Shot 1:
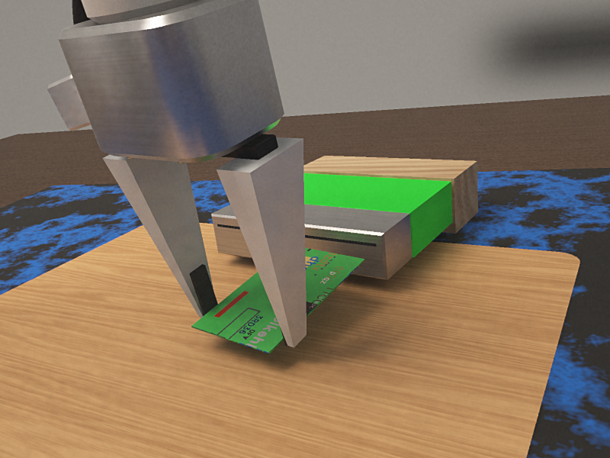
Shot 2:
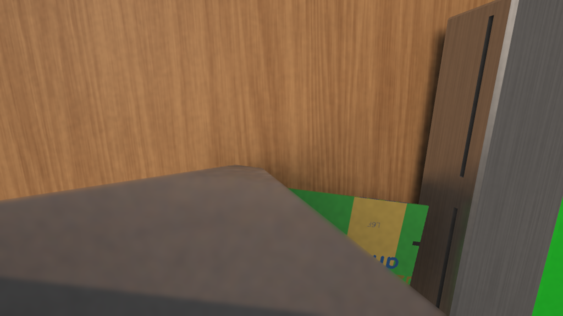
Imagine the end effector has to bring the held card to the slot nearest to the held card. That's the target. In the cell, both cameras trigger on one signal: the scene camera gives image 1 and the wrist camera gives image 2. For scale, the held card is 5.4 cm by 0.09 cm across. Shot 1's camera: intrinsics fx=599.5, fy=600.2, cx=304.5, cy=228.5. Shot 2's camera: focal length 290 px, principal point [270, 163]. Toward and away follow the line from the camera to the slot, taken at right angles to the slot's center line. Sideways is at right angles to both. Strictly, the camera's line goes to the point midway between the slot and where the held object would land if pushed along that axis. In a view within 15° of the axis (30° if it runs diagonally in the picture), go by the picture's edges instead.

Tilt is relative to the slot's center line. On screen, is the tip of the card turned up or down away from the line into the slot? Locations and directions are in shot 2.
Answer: down

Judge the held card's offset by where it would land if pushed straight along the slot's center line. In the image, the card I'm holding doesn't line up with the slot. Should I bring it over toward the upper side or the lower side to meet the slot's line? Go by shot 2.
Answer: lower

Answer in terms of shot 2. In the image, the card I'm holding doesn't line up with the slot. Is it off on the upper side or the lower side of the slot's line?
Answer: upper

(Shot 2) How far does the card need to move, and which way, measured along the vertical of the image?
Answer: 2.1 mm toward the bottom

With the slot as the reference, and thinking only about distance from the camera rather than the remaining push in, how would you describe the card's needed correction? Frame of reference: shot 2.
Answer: Closer to the camera

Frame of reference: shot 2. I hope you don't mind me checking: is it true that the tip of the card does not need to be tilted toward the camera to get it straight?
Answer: Yes
